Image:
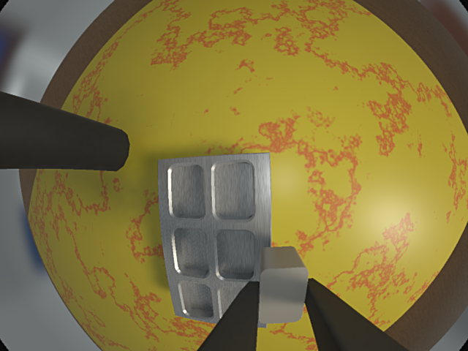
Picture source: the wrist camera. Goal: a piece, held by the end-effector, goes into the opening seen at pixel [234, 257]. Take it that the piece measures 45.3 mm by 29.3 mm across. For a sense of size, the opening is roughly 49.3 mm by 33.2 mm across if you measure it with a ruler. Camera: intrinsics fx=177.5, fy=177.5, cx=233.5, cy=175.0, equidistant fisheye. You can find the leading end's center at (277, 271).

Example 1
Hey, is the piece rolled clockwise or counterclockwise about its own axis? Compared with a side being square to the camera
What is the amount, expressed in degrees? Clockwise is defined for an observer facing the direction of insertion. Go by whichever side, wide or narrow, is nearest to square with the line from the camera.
clockwise, 12 deg

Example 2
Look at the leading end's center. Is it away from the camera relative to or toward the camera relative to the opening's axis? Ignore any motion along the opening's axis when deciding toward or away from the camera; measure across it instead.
away

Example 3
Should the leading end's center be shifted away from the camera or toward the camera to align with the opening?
toward

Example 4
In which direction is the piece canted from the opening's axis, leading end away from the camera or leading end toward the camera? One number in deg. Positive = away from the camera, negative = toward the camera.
2

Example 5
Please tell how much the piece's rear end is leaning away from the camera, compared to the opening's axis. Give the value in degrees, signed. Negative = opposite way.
-2

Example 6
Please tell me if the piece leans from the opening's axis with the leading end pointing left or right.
left

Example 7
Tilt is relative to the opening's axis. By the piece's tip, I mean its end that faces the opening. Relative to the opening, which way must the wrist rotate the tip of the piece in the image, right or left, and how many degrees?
Right, 2 degrees
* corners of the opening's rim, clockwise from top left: (215, 231), (253, 231), (253, 281), (218, 278)
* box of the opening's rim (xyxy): [215, 231, 253, 281]
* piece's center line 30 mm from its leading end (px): (281, 291)
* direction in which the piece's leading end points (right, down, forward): [0.14, 0.05, 0.99]
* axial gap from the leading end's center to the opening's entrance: 14 mm
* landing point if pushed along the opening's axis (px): (277, 264)
